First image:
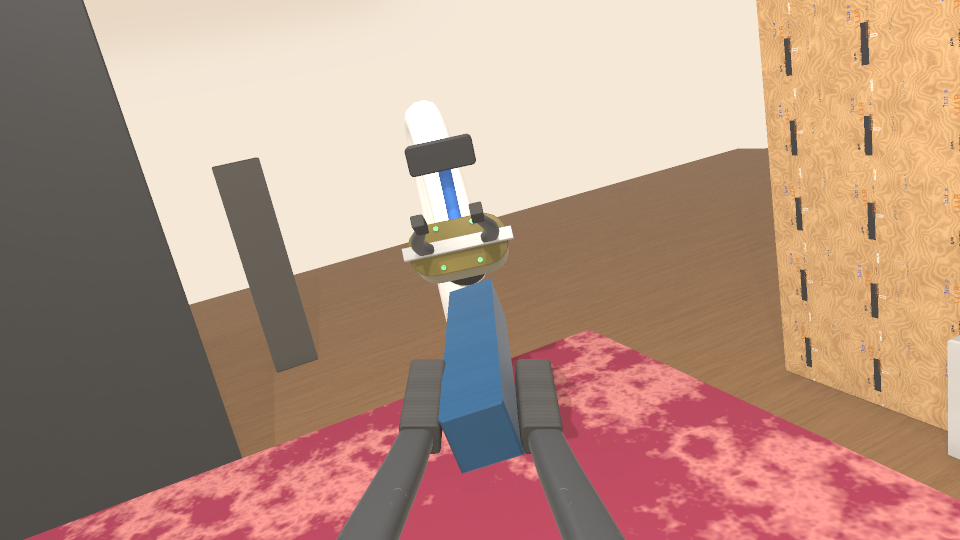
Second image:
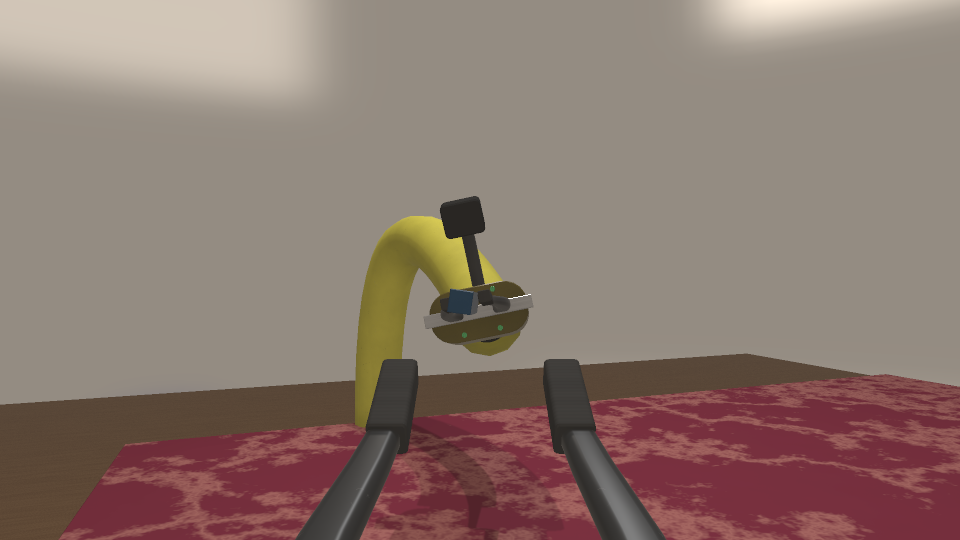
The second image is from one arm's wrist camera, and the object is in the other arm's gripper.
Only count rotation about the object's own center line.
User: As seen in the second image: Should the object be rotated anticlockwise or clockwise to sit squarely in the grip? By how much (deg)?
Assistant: Anticlockwise, 20°

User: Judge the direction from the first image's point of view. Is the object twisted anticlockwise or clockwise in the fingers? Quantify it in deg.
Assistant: Anticlockwise, 20°

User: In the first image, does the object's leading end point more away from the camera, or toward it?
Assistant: Away
